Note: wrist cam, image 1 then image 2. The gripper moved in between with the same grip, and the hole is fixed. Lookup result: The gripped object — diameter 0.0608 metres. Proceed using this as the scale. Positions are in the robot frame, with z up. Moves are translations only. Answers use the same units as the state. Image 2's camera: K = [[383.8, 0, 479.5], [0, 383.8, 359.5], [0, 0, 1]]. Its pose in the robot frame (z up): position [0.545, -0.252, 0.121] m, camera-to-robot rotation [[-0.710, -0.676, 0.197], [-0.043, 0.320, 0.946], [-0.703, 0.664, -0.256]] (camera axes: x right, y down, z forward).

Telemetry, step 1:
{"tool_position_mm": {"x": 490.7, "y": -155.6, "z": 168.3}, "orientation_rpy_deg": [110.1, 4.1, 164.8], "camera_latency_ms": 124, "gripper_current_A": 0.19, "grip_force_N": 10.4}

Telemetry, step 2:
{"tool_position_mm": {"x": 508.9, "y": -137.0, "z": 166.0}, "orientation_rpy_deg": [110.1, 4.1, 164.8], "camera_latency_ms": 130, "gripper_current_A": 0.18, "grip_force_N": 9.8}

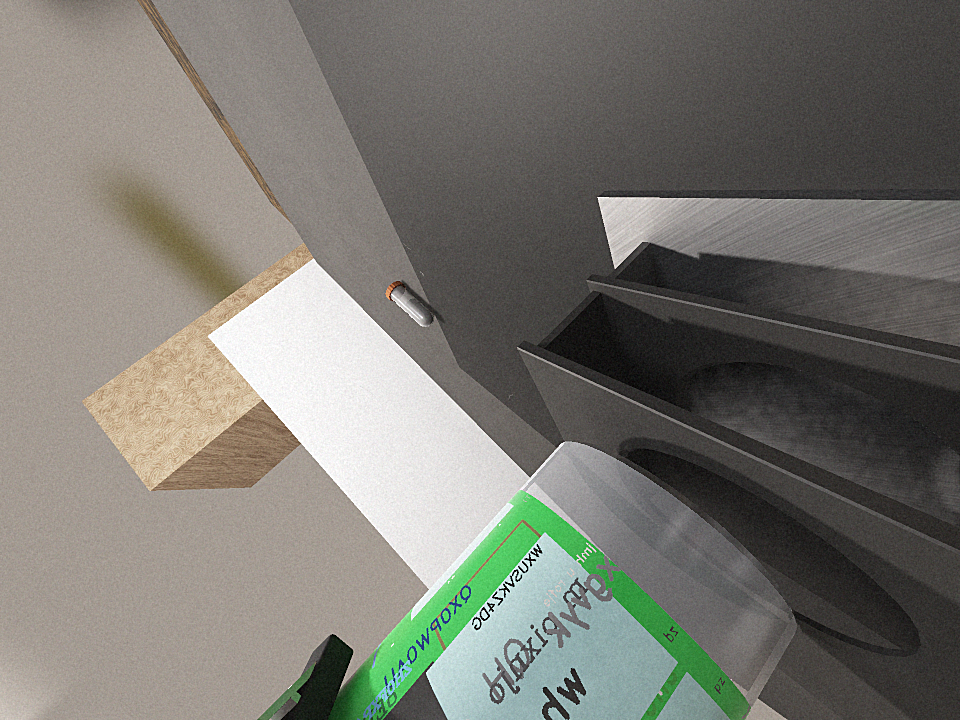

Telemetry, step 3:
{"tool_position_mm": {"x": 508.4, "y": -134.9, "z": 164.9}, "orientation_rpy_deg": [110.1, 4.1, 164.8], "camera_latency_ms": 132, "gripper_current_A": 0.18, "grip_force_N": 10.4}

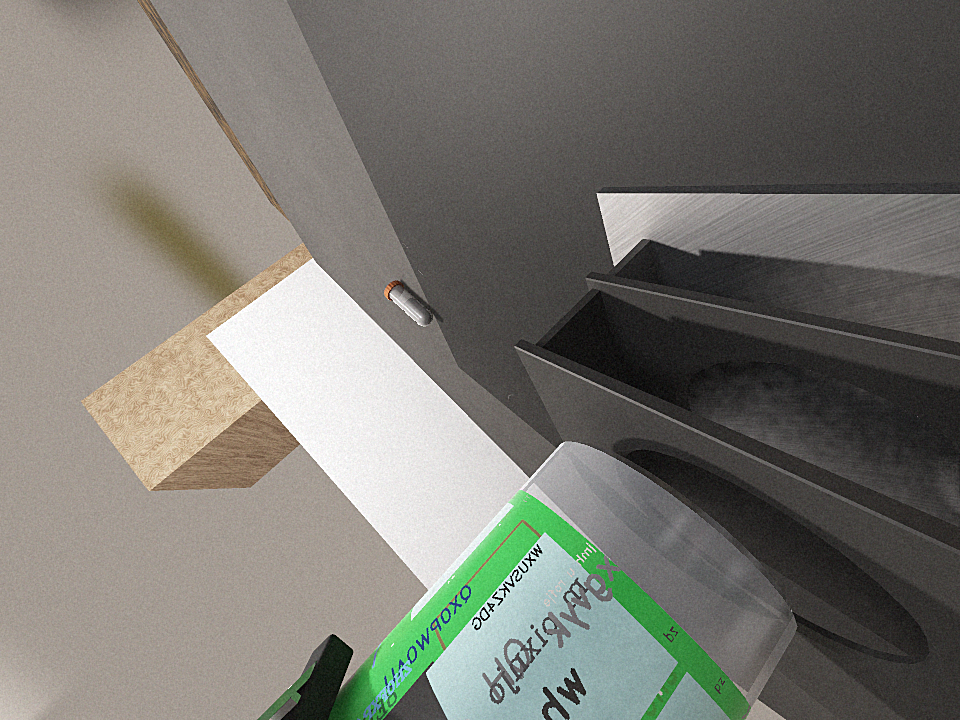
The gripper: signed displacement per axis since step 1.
{"x": 17.7, "y": 20.7, "z": -3.4}
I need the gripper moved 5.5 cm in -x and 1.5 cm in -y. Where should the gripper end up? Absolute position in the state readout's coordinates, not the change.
{"x": 453.4, "y": -149.9, "z": 164.9}
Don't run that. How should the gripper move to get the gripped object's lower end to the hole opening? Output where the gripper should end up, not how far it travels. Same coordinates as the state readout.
{"x": 491.2, "y": -135.5, "z": 156.4}
